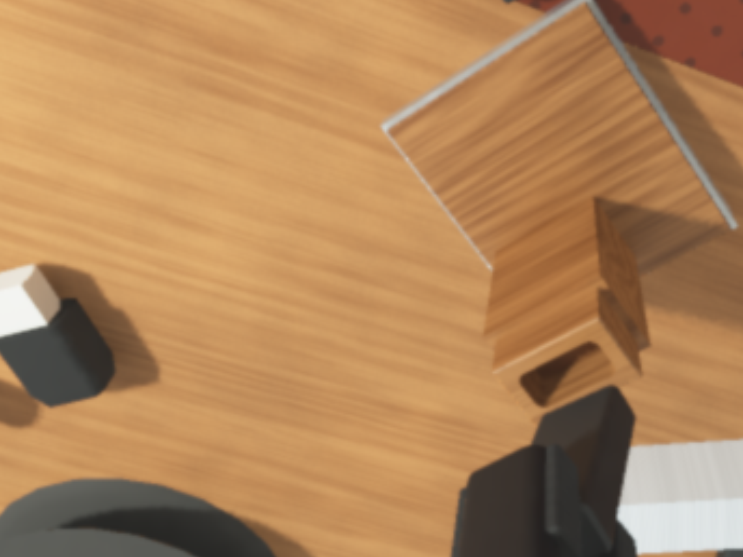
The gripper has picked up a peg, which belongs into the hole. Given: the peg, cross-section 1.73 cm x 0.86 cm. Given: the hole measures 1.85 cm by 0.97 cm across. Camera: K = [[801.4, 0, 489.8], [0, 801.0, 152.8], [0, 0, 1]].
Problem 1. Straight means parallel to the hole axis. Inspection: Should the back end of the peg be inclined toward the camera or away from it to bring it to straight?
The back end should be inclined 11° away from the camera.
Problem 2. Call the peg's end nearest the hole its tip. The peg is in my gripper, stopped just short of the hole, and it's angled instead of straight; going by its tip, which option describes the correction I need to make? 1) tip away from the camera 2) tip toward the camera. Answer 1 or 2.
2
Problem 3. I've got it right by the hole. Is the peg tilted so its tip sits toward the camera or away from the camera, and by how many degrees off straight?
Tip away from the camera, 11°
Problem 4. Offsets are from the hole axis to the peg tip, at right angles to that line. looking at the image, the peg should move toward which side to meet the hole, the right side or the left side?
the left side
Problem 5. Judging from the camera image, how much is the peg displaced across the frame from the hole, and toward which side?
4 mm toward the right
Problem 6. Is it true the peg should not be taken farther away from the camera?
Yes
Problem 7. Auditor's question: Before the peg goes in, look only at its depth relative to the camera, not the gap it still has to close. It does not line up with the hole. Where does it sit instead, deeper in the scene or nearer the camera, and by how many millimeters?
Deeper in the scene, 3 mm
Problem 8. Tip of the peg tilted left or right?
Right
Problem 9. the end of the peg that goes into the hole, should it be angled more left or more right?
left
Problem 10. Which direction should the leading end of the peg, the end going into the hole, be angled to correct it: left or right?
left
